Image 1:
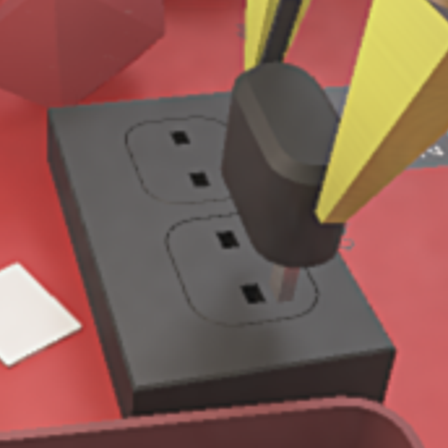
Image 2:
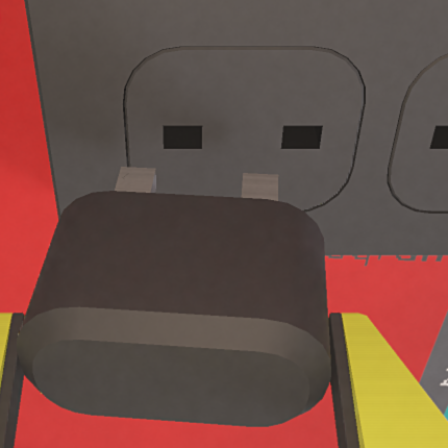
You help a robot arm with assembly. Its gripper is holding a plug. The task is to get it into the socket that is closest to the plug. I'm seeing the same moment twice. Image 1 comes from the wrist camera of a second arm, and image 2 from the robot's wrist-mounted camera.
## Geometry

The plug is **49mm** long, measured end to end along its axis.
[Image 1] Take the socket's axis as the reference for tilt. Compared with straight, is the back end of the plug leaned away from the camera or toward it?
Toward the camera

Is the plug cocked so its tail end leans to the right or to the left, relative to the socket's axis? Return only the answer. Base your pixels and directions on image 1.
Right

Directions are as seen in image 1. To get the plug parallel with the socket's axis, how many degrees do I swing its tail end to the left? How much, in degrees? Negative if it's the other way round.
2.1

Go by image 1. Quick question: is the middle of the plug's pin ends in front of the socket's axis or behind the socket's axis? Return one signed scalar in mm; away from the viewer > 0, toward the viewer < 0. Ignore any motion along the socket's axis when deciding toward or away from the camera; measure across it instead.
-5.7

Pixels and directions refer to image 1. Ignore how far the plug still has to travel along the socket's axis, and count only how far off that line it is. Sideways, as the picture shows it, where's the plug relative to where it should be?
Too far right

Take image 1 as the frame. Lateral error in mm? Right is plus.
6.8 mm
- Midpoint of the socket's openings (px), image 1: [239, 265]
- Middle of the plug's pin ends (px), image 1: [266, 262]
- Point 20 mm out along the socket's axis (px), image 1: [247, 206]
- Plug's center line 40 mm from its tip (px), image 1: [290, 141]
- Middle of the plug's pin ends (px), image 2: [199, 178]
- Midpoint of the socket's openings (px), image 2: [242, 137]
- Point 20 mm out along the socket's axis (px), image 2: [248, 201]
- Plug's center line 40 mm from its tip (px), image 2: [176, 336]
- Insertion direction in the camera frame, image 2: [0.00, -0.71, 0.70]
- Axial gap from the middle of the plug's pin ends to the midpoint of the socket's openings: 7.5 mm
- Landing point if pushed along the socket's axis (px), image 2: [199, 155]
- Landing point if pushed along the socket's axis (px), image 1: [263, 283]

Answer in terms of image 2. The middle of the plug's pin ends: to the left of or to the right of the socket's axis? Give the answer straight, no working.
Left
